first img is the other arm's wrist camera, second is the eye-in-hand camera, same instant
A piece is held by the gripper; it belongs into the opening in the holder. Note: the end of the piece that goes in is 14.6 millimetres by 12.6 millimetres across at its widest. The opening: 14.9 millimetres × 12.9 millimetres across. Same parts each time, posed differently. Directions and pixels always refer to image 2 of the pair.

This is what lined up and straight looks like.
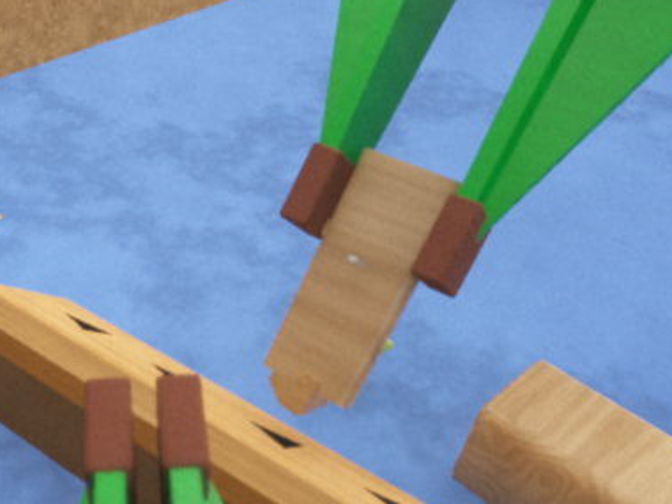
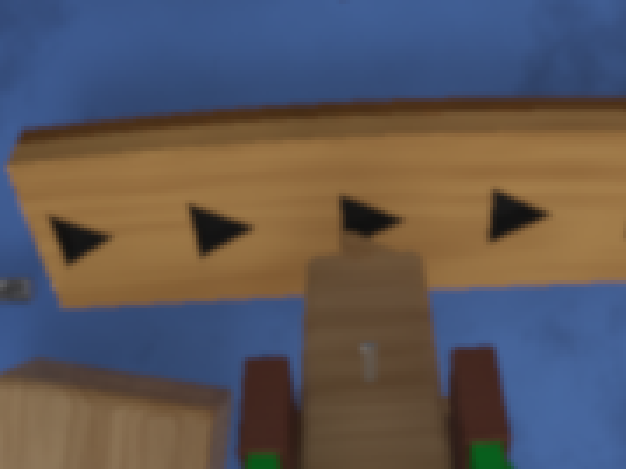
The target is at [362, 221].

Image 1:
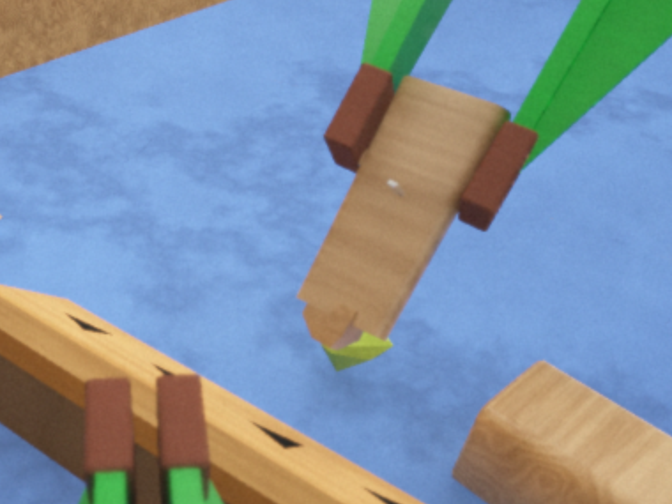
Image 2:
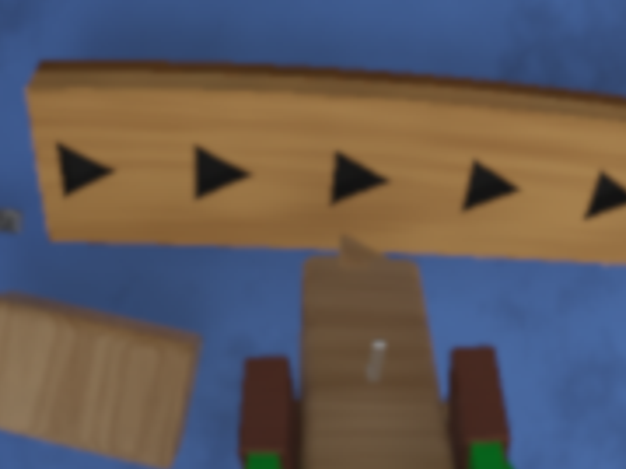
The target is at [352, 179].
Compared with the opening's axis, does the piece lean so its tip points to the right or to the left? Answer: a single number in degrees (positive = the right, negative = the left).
1

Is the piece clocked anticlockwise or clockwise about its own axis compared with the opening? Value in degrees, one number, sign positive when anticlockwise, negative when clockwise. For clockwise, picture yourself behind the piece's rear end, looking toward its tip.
0

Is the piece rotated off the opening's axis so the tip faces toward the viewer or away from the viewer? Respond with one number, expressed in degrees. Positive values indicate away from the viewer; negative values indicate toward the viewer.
0

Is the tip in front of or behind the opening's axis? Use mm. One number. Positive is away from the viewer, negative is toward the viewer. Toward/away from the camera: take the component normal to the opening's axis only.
0
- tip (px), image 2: [358, 250]

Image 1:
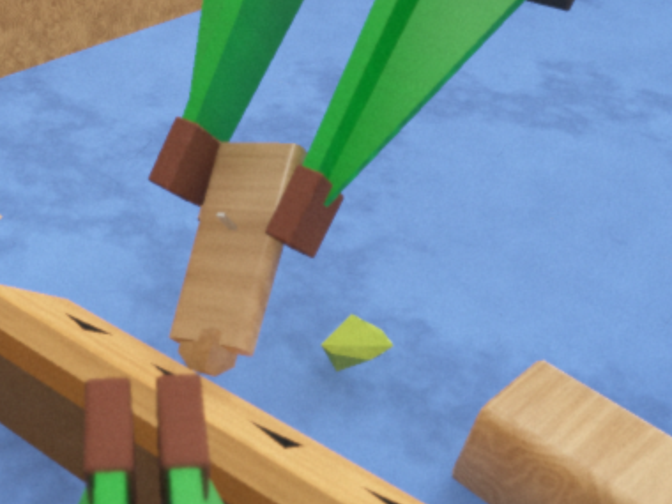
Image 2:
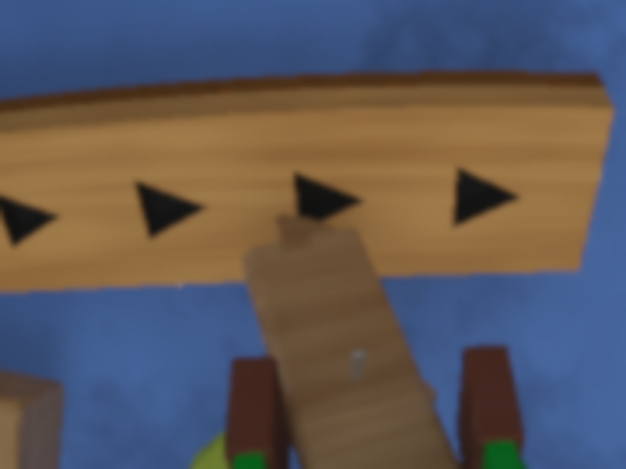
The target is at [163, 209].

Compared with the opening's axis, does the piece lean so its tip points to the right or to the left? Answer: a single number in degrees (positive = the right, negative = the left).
-19

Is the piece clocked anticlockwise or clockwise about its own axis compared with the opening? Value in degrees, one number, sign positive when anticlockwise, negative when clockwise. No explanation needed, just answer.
-5

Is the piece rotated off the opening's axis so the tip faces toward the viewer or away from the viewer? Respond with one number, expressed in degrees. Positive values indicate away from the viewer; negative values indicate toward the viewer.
-8
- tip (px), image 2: [290, 222]

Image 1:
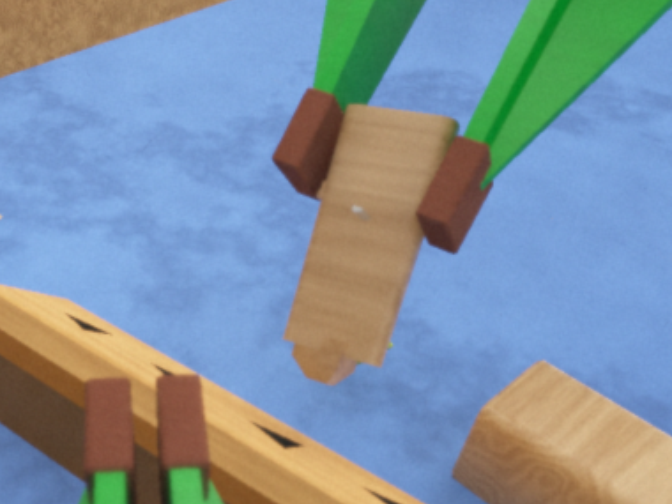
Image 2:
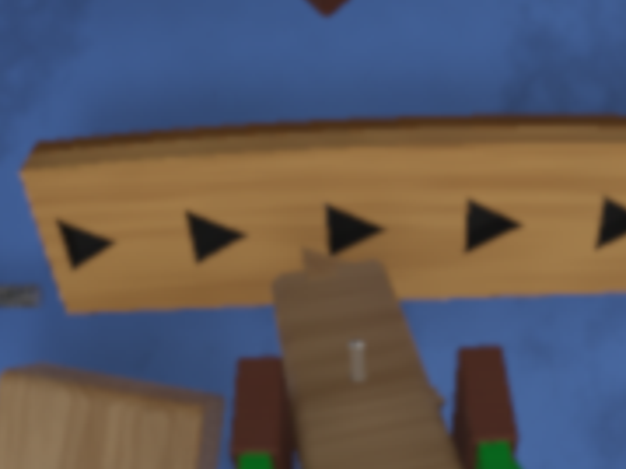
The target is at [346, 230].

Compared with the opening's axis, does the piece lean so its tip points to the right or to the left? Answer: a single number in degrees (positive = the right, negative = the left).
-11

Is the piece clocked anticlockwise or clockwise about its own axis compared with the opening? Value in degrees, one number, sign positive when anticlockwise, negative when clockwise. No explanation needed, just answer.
0

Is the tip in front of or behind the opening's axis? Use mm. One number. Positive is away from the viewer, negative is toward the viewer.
-4
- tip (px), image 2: [323, 261]

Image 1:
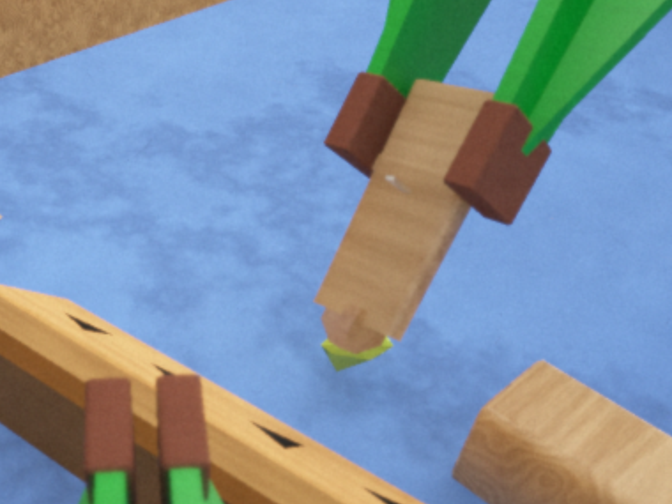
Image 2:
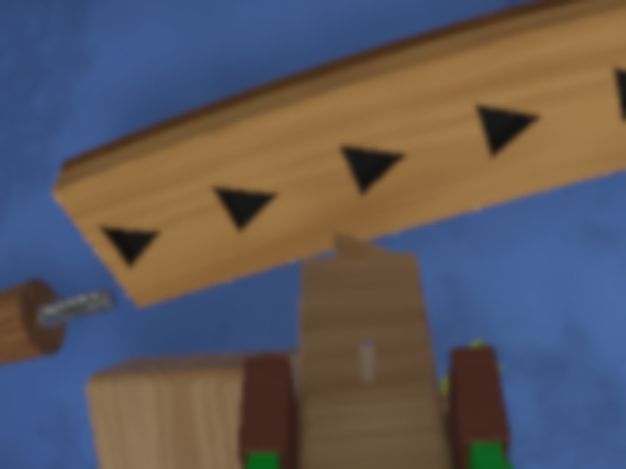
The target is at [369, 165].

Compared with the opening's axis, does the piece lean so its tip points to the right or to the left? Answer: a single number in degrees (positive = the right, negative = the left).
-1

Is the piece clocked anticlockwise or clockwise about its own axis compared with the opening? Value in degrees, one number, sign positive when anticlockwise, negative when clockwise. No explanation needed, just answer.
-17

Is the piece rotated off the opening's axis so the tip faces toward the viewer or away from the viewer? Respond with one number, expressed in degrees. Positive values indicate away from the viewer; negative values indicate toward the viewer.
0

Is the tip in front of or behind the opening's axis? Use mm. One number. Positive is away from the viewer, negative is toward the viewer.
1
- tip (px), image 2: [357, 246]
